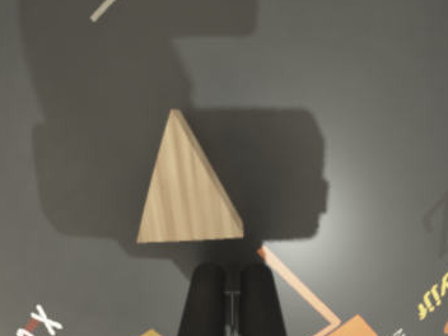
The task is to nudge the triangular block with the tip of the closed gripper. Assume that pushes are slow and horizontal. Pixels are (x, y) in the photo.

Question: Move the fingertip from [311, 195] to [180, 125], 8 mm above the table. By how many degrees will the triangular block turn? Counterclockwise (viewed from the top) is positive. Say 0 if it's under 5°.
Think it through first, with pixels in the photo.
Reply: In the photo, it goes mostly left.
The center of mass is at [185, 194].
The push's line passes above the center of mass.
Pushing left, above the center of mass, turns it counterclockwise.
Answer: 27
